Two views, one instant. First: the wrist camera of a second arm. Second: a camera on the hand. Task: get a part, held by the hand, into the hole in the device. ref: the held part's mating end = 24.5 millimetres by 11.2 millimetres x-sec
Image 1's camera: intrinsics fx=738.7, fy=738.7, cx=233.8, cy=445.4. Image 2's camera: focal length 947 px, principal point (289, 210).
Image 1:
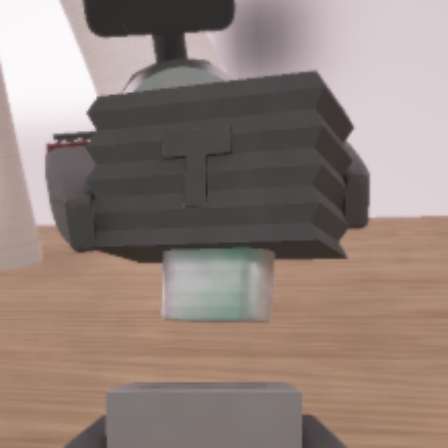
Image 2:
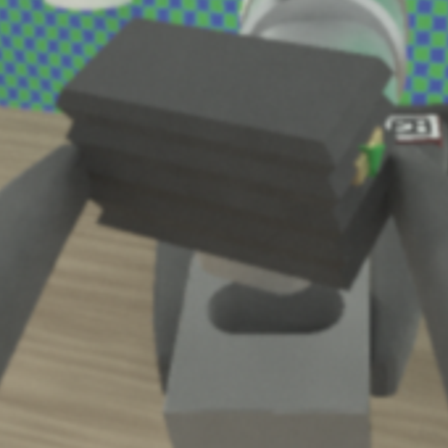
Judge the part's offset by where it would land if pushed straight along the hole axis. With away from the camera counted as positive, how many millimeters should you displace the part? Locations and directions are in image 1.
-2 mm
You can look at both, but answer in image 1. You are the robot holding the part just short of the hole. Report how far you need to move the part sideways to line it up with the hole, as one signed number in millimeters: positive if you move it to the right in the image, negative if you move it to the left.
-2 mm
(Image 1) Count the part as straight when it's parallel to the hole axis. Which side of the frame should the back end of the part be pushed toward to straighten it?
Left
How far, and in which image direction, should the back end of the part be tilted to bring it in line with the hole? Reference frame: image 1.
2° to the left
